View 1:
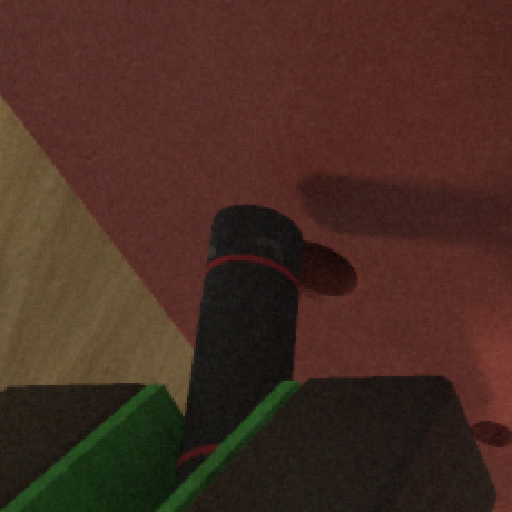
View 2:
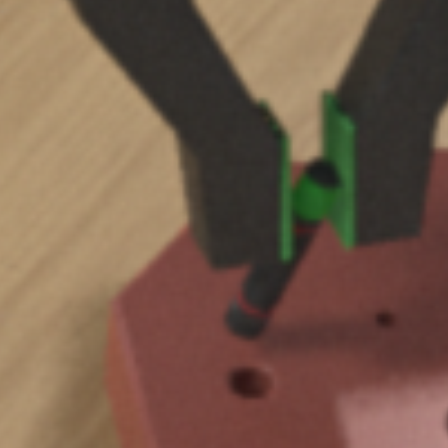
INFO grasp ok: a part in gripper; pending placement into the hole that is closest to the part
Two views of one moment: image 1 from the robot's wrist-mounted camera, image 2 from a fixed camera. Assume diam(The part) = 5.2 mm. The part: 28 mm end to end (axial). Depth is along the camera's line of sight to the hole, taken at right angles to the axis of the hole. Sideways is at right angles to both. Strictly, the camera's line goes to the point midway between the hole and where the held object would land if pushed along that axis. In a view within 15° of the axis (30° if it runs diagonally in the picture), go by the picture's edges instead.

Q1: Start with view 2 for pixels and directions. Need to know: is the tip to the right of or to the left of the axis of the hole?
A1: Left

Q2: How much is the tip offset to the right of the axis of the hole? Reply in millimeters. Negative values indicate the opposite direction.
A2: -1.8

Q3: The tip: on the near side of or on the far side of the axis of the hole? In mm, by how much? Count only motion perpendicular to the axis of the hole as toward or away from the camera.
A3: 6.1 mm to the far side

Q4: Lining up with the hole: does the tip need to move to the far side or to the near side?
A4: Near side

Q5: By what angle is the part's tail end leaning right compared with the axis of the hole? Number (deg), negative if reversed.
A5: 15
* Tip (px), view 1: (258, 233)
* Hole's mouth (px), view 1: (316, 272)
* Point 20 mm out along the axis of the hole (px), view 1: (205, 474)
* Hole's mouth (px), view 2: (252, 380)
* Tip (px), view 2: (243, 323)
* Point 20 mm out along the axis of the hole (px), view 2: (265, 268)
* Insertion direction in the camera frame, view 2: [-0.02, 0.69, 0.72]
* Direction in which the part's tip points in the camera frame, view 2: [-0.29, 0.63, 0.72]
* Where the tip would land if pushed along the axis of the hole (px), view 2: (241, 342)
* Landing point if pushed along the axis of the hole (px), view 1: (278, 202)

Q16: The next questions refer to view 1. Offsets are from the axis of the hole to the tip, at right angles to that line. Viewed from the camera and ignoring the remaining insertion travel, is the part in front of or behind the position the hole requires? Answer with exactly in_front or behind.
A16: in_front

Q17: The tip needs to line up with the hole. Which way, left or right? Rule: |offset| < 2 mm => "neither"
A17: Right

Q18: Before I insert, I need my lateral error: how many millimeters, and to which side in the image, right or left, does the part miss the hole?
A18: 4.2 mm, left

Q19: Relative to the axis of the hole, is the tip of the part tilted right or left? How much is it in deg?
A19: 14° left

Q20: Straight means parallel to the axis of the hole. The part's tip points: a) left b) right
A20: a
